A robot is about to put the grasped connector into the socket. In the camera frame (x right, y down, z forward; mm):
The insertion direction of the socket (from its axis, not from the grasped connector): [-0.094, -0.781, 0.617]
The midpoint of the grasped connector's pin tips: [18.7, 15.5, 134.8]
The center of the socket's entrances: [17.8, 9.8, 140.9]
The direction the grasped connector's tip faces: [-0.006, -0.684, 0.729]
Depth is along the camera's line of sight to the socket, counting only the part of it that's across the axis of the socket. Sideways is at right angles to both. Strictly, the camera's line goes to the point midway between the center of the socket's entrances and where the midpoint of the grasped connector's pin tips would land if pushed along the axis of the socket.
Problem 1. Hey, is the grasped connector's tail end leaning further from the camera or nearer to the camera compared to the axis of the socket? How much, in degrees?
Nearer, 9.4°
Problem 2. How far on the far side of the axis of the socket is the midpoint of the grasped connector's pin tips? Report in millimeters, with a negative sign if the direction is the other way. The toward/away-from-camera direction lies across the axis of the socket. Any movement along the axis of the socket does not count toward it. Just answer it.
-1.2
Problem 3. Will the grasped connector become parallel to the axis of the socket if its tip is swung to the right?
No
